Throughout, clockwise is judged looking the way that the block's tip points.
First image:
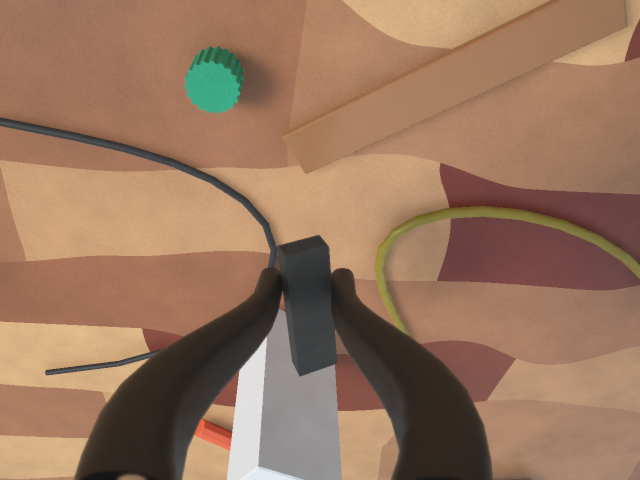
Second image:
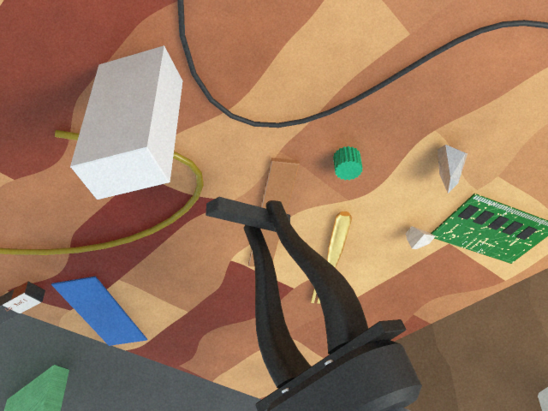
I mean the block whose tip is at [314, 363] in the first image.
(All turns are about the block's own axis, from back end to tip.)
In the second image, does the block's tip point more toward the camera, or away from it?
Toward

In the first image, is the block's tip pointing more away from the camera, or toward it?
Away

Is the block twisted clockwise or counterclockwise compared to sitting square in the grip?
Counterclockwise
